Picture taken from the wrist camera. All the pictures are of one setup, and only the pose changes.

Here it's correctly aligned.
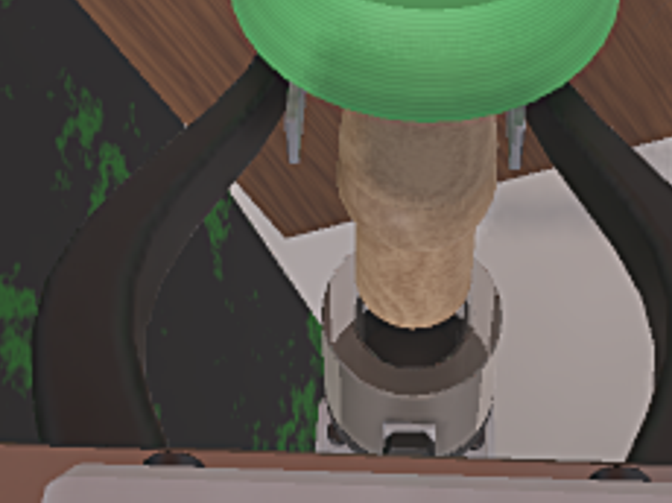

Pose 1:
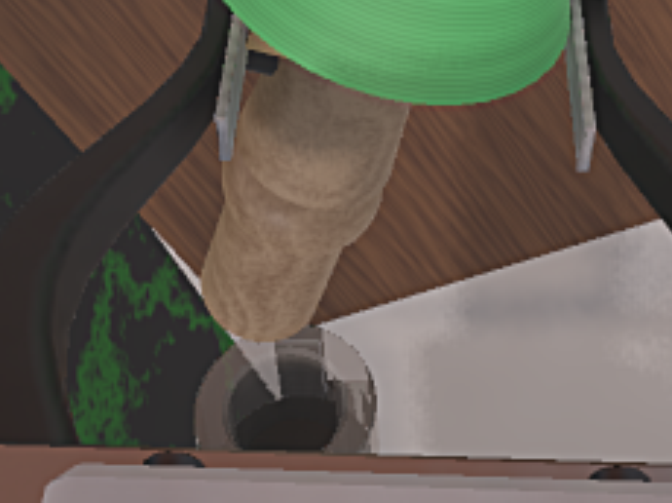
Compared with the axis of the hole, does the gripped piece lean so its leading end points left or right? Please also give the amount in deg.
18° left
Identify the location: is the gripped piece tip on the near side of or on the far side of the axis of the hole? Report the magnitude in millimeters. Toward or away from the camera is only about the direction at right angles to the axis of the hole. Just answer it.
4 mm to the far side
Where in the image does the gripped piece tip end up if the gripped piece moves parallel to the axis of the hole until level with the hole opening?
[271, 380]
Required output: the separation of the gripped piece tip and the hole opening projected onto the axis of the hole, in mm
22

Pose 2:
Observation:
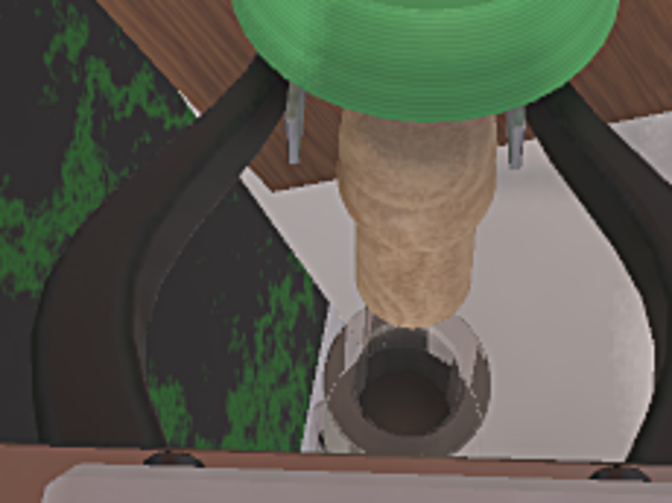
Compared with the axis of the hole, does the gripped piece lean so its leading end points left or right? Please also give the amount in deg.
2° right
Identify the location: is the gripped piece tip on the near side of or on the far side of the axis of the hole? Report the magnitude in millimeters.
2 mm to the far side
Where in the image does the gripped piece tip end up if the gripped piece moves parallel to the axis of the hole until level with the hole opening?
[404, 363]
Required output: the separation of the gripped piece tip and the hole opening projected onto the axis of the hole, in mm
31

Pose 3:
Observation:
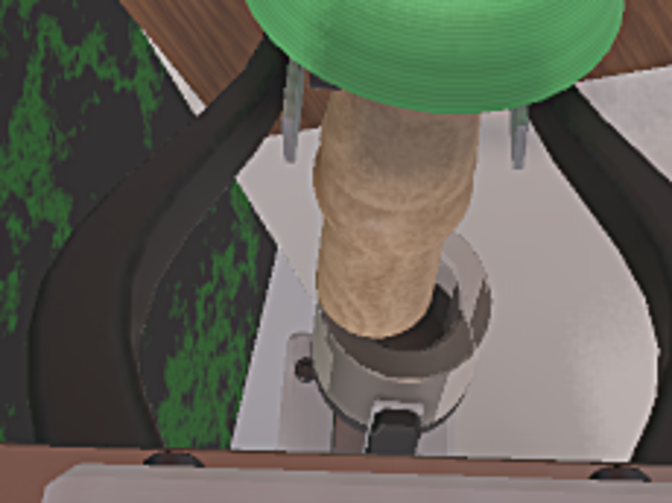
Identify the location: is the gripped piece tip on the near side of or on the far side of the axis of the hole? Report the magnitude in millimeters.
7 mm to the near side
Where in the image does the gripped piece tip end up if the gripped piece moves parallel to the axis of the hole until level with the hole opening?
[365, 326]
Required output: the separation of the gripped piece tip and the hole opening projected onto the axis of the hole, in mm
14

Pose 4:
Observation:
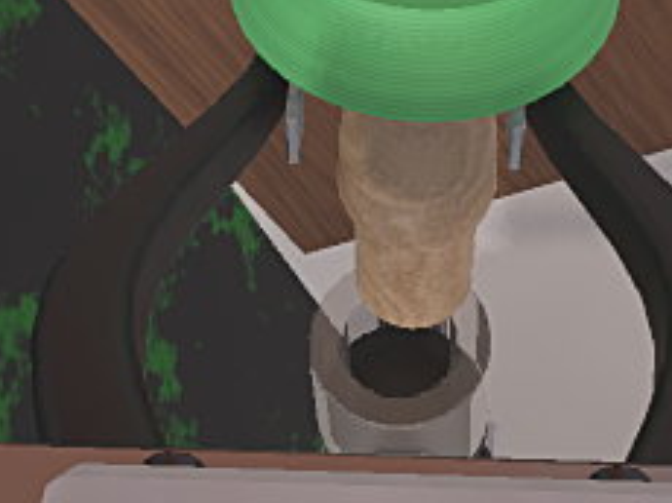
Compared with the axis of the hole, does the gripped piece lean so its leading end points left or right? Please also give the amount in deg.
2° left
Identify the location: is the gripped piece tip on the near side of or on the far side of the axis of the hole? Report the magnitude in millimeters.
4 mm to the far side
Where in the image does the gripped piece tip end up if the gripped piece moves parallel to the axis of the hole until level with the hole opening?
[414, 314]
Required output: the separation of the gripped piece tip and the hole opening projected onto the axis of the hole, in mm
10

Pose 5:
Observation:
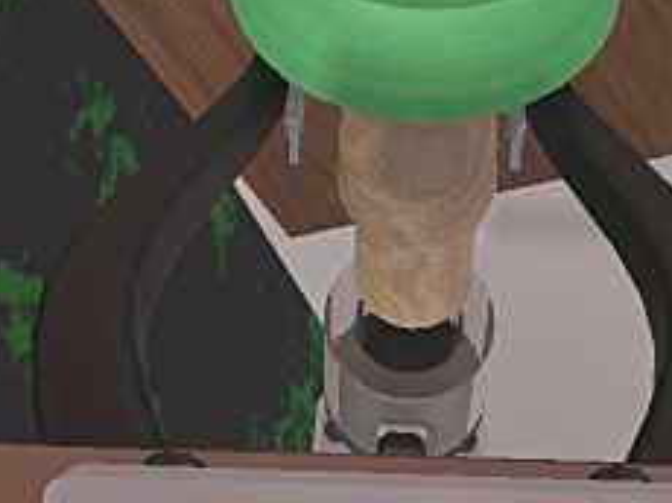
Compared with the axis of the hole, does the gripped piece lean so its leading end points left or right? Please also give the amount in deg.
1° right
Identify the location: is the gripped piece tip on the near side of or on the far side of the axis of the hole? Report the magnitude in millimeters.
5 mm to the near side
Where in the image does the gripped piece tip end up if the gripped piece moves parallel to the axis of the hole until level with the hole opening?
[408, 344]
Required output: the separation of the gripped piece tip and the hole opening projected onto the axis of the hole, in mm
19

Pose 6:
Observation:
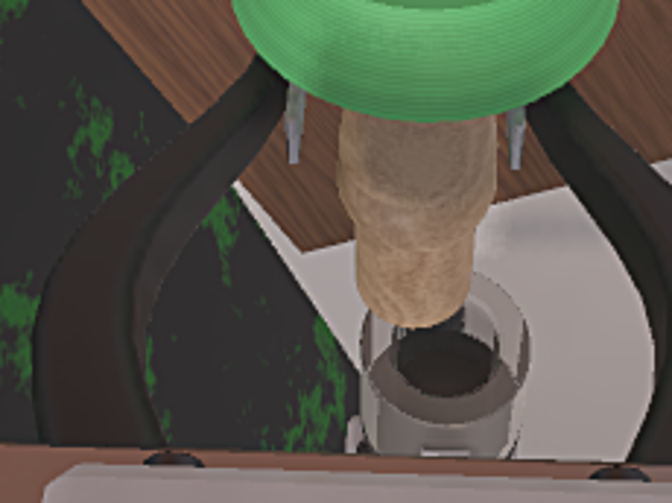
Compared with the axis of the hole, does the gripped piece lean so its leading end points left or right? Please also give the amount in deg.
0°
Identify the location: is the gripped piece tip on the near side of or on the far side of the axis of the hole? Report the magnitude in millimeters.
3 mm to the near side
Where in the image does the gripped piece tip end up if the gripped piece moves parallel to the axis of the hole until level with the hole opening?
[410, 356]
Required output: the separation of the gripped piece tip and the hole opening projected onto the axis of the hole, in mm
23
